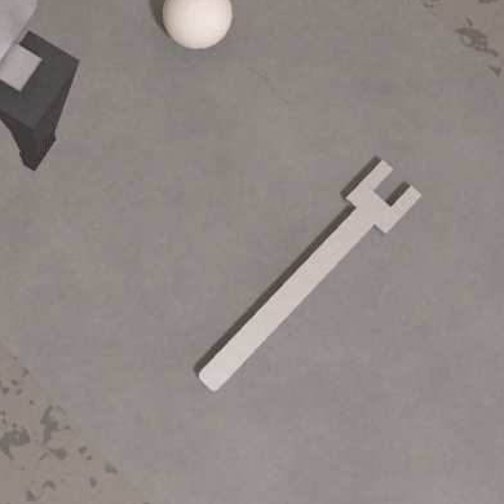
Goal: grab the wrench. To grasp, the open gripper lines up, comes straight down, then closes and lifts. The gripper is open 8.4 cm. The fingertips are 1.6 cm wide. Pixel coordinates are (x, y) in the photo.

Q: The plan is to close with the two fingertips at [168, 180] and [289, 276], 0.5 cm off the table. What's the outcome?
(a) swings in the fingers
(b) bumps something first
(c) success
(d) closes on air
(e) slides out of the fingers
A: b
